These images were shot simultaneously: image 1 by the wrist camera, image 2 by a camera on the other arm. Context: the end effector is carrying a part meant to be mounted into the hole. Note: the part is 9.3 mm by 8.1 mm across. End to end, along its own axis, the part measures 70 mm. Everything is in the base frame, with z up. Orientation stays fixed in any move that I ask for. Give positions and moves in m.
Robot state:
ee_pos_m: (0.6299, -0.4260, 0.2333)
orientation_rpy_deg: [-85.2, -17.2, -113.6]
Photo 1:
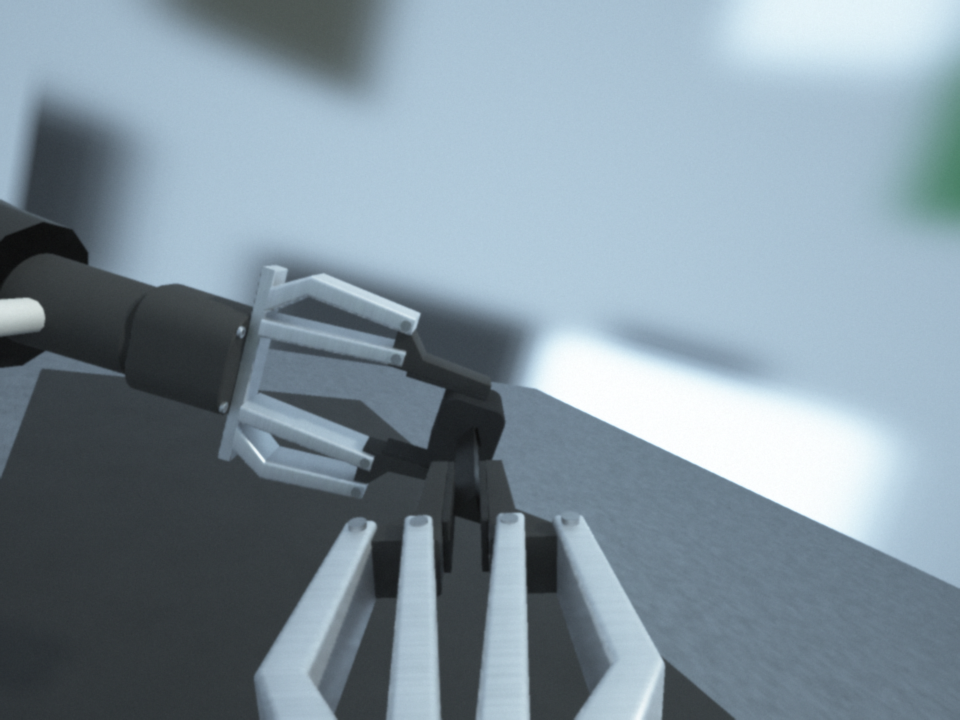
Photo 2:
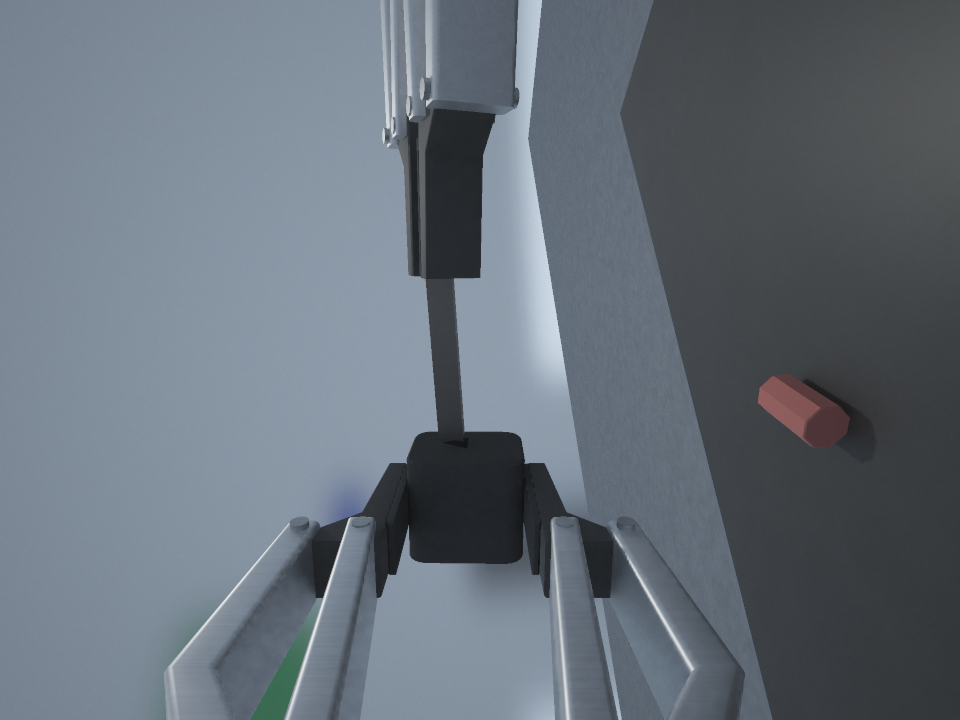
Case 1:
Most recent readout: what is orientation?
[-85.2, -17.2, -113.6]
